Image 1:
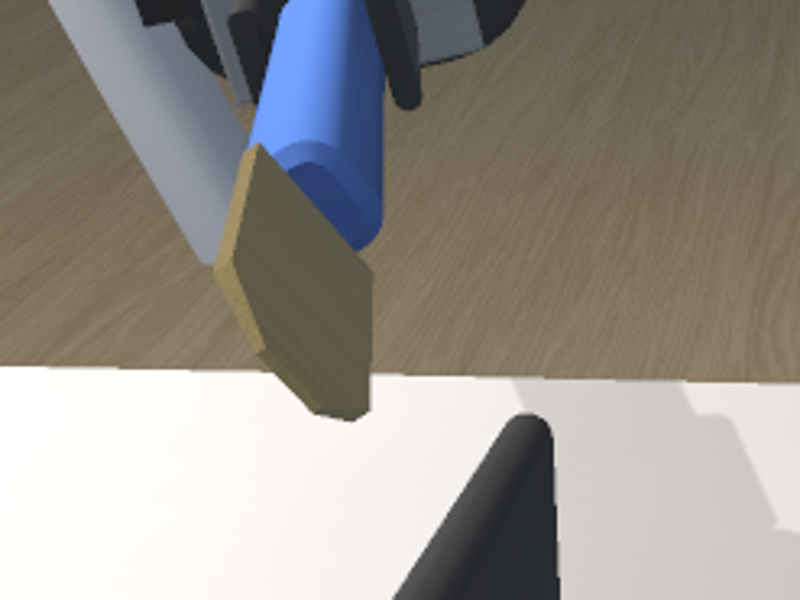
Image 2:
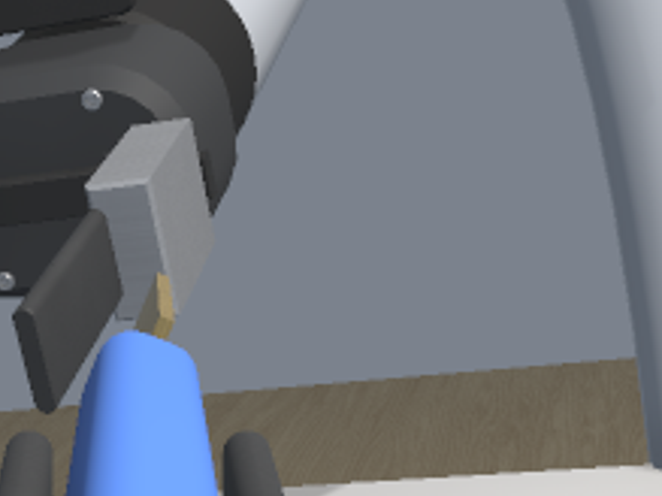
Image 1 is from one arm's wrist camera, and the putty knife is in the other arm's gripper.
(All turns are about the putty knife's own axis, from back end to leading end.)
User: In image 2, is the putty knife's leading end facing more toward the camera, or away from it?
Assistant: Away

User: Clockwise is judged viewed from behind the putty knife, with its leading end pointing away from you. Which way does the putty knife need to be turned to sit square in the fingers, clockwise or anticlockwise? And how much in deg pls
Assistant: Anticlockwise, 22°

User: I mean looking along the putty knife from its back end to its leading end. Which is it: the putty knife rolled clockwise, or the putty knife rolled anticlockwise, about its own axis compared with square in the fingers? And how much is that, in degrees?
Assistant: Clockwise, 22°

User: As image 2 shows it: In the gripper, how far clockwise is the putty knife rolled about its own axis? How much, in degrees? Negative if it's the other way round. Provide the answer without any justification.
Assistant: +22

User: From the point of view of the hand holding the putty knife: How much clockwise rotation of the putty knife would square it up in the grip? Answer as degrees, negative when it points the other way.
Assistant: -22
